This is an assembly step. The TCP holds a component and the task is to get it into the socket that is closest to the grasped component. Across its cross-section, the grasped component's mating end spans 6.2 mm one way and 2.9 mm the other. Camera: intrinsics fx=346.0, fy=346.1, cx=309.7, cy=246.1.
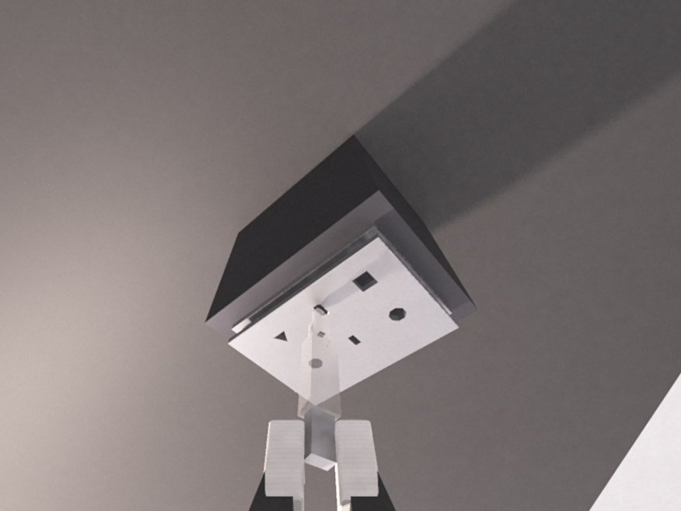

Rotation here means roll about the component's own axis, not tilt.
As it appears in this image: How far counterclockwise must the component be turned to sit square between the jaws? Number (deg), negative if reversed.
+31

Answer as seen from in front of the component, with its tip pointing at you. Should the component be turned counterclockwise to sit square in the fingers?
no
